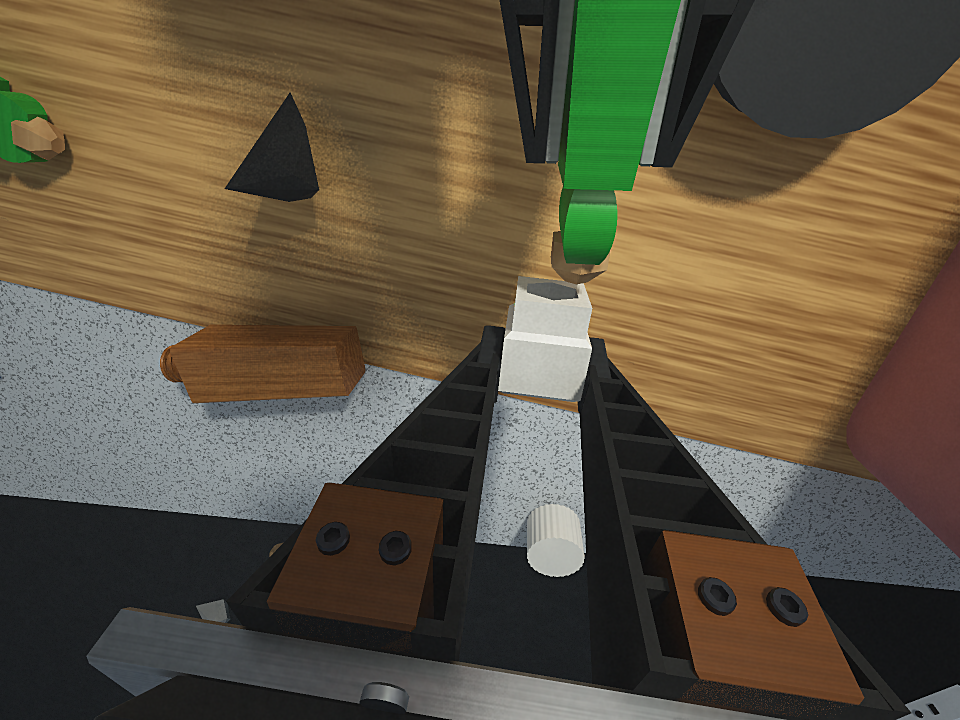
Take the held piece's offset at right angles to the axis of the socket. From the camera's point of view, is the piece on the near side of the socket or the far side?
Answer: The near side.

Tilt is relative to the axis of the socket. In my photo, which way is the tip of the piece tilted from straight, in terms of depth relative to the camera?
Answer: Away from the camera

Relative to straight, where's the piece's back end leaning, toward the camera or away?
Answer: It's leaning toward the camera.

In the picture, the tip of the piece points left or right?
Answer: right

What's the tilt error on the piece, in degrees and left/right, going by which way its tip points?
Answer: 2° right

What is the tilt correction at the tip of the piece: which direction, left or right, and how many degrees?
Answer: Left, 2°

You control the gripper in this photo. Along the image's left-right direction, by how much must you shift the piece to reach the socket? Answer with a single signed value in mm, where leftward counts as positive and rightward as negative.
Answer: +5 mm

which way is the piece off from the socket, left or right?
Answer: right
